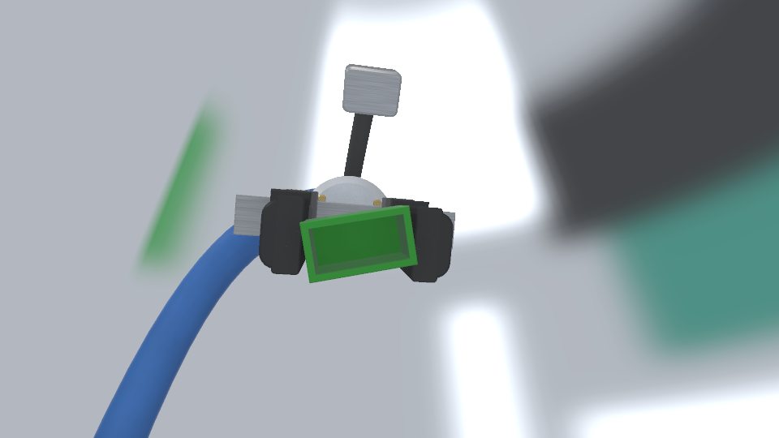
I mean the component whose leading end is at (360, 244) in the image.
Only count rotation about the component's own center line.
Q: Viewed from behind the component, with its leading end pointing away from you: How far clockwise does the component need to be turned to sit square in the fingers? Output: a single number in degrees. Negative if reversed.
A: -13
